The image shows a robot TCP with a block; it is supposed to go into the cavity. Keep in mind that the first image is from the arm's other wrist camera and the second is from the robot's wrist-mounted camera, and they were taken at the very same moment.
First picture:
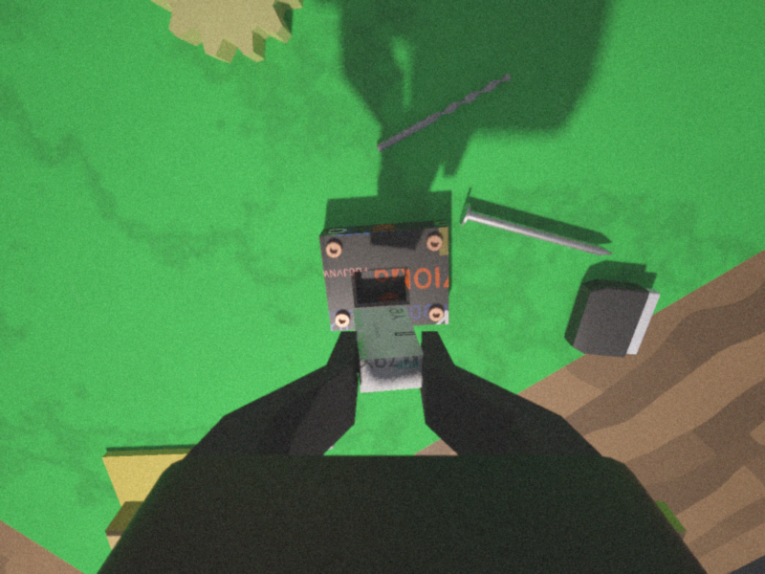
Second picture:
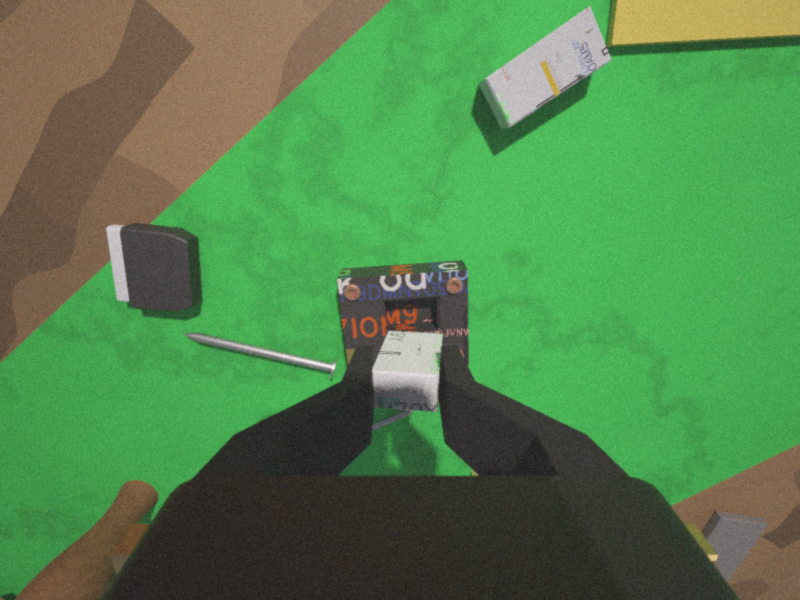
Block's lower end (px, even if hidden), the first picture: (379, 321)
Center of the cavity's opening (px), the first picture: (380, 287)
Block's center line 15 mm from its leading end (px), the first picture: (385, 345)
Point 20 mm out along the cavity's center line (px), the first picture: (380, 307)
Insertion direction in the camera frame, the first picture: [0.00, -0.36, 0.93]
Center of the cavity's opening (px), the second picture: (411, 318)
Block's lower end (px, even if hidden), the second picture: (415, 347)
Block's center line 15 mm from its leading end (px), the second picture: (410, 367)
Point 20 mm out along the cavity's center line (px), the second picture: (413, 341)
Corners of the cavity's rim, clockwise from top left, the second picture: (384, 303), (436, 299), (438, 332), (387, 335)
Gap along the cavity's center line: 0.028 m
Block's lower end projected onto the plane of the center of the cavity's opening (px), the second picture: (412, 314)
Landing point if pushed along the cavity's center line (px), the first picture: (379, 291)
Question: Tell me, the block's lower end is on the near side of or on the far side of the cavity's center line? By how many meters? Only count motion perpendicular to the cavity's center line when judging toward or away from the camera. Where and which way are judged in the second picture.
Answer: Near side, 0.002 m
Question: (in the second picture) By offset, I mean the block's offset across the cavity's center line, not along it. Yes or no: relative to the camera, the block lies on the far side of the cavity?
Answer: No
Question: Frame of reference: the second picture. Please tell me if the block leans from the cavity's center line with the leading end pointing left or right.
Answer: Right
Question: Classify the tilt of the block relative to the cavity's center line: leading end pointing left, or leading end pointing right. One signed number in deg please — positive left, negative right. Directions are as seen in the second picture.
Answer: -7
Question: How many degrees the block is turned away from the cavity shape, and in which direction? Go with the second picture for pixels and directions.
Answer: 4° clockwise
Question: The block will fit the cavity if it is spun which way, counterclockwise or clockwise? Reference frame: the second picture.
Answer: counterclockwise
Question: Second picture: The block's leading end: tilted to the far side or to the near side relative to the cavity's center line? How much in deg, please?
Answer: Far side, 5°
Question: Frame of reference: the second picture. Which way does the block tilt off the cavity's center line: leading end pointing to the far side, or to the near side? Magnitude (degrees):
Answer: Far side, 5°
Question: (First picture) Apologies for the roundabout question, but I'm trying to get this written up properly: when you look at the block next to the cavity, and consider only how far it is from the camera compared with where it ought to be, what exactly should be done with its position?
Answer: Move it closer to the camera
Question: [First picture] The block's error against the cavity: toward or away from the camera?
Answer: Away
